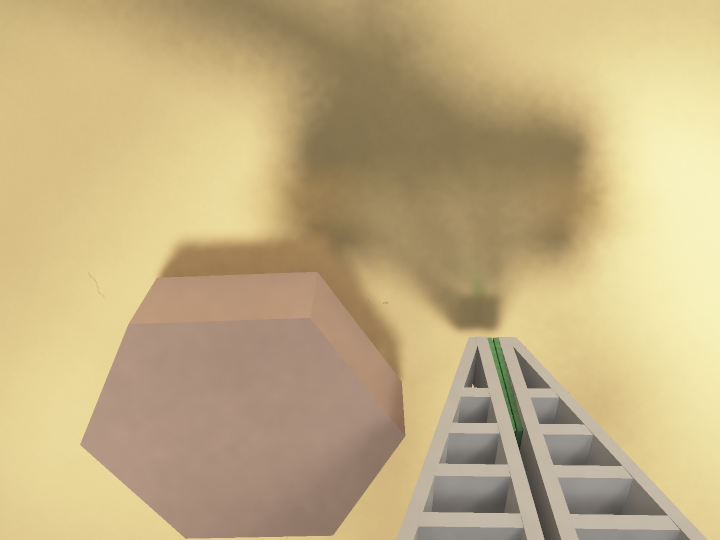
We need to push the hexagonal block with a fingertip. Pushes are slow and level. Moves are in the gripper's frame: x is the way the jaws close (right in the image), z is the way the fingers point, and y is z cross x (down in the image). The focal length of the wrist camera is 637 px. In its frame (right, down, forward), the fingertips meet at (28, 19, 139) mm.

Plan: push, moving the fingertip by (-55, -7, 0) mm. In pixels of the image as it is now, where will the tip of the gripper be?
(234, 325)

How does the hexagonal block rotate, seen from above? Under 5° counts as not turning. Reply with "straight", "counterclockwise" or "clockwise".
counterclockwise

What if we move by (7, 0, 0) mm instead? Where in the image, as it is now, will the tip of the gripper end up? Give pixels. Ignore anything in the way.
(521, 355)
